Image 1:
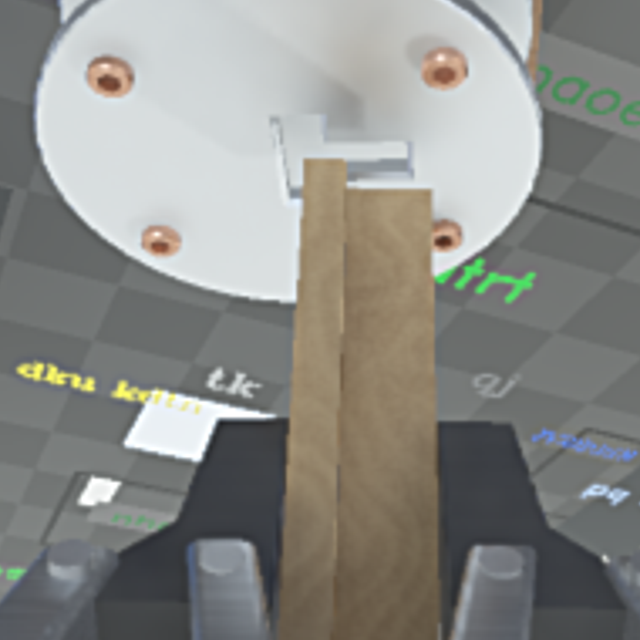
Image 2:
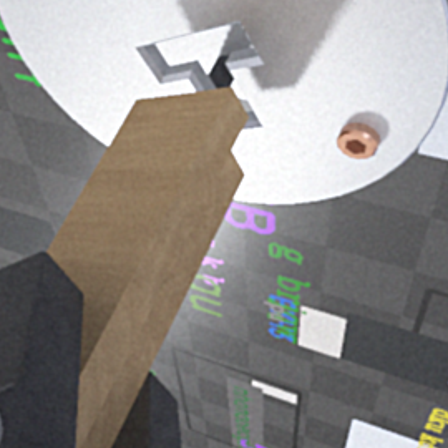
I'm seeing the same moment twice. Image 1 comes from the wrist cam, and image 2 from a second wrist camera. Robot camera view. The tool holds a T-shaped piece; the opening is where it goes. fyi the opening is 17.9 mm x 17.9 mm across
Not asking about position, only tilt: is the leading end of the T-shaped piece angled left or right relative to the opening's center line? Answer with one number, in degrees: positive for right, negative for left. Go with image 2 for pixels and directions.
0
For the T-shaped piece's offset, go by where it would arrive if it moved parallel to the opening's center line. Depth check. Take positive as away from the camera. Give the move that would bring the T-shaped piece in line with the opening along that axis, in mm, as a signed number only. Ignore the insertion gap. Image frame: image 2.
-2.3
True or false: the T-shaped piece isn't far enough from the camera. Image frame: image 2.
False
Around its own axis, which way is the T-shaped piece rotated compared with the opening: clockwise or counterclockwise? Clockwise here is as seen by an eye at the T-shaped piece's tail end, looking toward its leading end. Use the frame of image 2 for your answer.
clockwise
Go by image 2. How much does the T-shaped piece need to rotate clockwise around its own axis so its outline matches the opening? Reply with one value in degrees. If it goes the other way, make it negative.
-4
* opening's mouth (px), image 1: (344, 162)
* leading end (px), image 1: (368, 201)
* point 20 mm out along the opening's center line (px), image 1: (341, 275)
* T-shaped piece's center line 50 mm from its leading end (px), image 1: (362, 528)
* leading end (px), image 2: (207, 136)
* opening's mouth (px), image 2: (214, 84)
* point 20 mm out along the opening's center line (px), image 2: (161, 182)
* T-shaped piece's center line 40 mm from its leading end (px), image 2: (92, 351)
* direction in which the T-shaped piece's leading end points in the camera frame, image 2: [0.44, -0.82, 0.36]
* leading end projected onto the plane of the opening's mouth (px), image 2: (225, 101)
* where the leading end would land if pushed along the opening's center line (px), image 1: (369, 161)
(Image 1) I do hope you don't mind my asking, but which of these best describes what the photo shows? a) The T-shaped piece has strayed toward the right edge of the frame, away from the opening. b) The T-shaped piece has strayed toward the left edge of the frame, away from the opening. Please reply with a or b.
a
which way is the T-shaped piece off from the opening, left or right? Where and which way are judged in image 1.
right
